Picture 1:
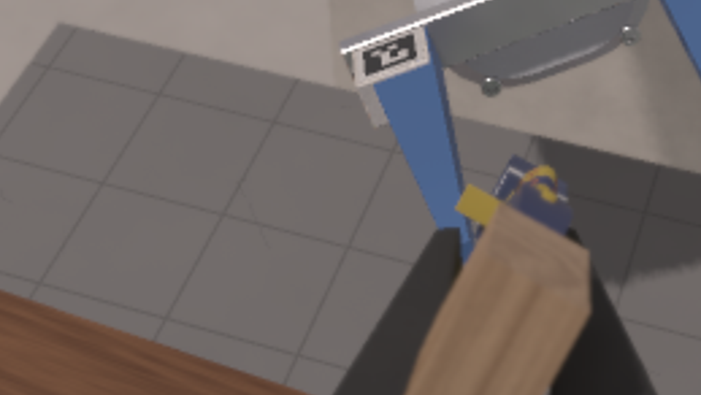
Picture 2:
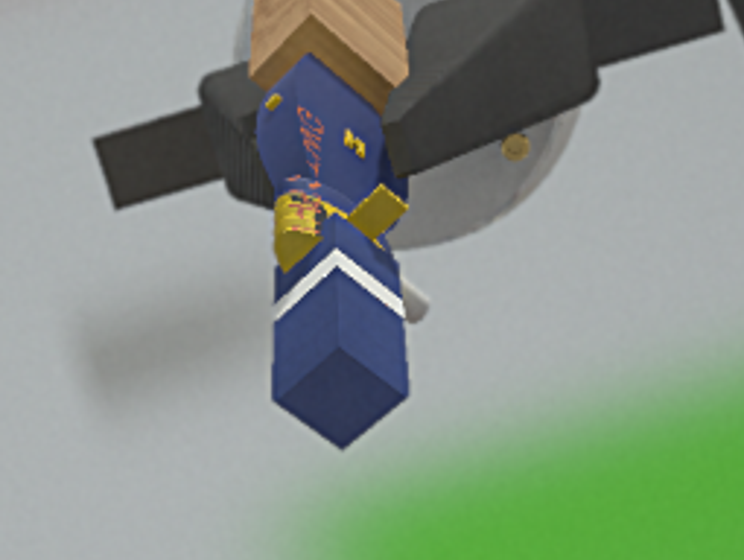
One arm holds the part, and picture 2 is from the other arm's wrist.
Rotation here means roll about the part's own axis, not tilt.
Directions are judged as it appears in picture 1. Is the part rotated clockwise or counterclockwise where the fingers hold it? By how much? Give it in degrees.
29.7° clockwise

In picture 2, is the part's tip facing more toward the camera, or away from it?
Toward

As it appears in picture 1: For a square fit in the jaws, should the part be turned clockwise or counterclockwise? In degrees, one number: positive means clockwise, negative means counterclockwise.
-29.7
